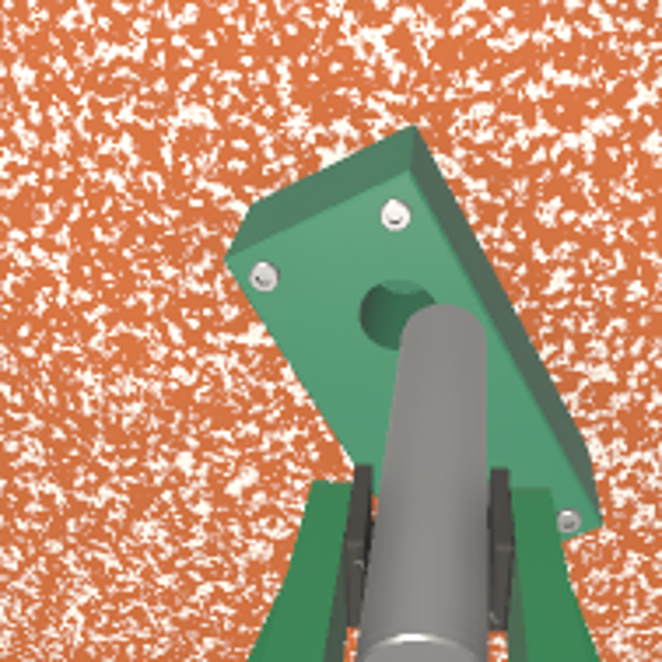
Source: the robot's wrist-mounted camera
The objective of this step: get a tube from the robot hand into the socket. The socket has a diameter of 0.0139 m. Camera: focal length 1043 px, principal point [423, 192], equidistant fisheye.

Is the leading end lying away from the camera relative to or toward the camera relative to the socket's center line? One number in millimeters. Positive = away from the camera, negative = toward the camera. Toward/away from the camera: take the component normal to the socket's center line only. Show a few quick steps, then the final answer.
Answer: Leading end at [443, 341], socket at [398, 315]
Gap along the axis ≈ 21.7 mm
Pushed straight in, it lands at [444, 281]
Its miss has a component of 36.8 px toward the camera
Scale that way ≈ 5.23 px/mm
Offset = 36.8 / 5.23 = 7.0 mm
=> -7.0
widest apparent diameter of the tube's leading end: 85 px
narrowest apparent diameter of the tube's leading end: 74 px
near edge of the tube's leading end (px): [446, 303]
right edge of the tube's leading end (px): [486, 344]
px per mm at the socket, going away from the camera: 5.1
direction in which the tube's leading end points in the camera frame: [0.05, -0.34, 0.94]
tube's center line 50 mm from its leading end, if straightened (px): [440, 555]
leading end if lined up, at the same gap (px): [392, 378]
